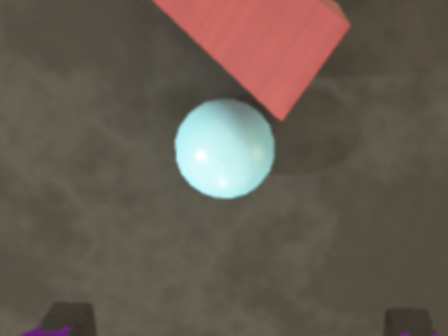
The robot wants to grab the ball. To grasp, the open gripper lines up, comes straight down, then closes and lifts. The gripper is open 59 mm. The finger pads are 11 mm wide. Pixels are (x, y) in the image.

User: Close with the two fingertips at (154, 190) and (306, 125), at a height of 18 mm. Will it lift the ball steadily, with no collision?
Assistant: Yes
